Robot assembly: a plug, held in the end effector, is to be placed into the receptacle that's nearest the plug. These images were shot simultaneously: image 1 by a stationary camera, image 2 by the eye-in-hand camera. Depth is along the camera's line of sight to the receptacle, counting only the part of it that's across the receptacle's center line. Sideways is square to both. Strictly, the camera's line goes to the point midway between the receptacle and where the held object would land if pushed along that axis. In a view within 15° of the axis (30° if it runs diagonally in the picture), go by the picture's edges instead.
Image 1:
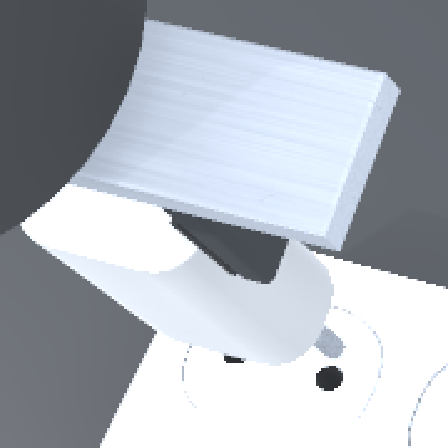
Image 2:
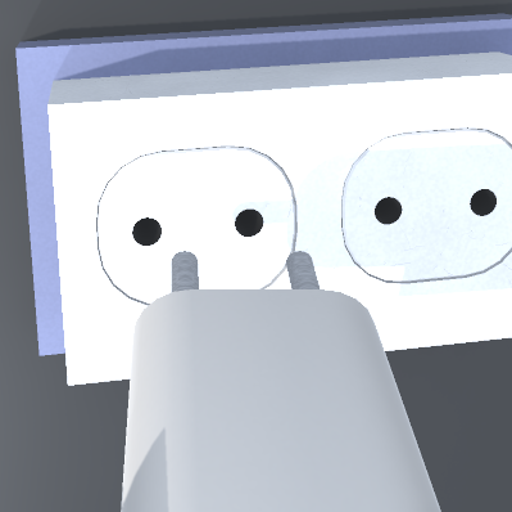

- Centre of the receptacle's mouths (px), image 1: (282,365)
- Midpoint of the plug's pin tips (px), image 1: (289,337)
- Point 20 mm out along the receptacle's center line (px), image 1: (257,309)
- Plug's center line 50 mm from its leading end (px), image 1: (160,231)
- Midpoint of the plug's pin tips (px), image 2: (241,260)
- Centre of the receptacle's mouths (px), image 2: (198,227)
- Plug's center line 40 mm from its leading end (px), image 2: (270,472)
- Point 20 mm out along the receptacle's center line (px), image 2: (217,274)
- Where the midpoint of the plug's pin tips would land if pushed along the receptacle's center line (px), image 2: (225,228)
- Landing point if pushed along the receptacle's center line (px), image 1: (306,375)

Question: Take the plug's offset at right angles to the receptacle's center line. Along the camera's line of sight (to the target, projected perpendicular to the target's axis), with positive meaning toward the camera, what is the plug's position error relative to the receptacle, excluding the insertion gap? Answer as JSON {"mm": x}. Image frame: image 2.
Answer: {"mm": -2.5}

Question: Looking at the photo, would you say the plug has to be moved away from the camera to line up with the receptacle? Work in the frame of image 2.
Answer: No

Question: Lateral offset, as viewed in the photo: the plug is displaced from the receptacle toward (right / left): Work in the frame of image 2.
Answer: Right

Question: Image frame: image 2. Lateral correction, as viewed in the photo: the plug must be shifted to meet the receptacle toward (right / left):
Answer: Left

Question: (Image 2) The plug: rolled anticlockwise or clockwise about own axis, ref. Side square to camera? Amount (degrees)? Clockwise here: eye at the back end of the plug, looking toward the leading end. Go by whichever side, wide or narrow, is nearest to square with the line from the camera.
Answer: Clockwise, 8 degrees

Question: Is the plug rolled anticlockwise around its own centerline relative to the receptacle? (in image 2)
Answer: No

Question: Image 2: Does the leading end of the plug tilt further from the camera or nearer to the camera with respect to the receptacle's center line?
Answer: Nearer

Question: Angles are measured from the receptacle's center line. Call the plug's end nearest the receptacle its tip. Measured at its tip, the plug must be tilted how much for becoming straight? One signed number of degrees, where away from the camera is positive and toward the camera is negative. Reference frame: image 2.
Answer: +10°

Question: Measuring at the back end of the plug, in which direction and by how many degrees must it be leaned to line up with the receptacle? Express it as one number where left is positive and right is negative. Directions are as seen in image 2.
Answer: -11°

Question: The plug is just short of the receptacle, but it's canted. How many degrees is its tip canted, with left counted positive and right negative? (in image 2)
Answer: -11°

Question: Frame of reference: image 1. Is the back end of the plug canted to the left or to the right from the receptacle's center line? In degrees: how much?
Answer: Left, 14 degrees

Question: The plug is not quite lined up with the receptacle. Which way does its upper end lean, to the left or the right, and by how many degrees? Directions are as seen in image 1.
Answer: To the left, 14°
